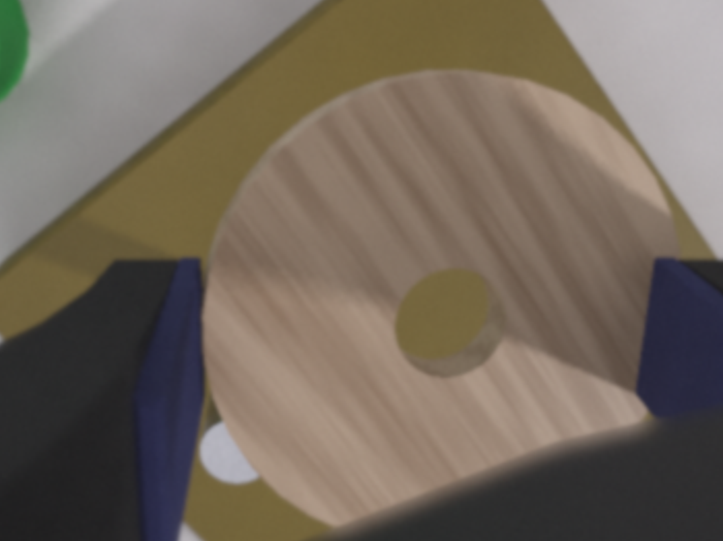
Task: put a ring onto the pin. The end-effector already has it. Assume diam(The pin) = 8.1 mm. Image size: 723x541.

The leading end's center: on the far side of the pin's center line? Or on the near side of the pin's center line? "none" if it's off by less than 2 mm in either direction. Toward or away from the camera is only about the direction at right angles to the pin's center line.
near side

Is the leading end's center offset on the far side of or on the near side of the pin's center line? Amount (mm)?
19 mm to the near side

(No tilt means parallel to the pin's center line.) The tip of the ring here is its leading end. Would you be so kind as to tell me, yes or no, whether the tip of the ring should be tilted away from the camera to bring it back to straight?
No

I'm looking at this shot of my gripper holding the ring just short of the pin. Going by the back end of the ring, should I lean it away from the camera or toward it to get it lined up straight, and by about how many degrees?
Away from the camera, 3°
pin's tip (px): (236, 451)
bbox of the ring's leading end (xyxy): [201, 70, 654, 517]
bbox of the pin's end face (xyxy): [200, 420, 272, 482]
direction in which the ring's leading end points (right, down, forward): [-0.13, -0.24, 0.96]
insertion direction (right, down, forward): [0.00, -0.32, 0.95]
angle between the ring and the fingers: 9°
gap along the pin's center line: 8 mm
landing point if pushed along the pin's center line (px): (423, 278)
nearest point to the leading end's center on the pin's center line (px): (232, 494)
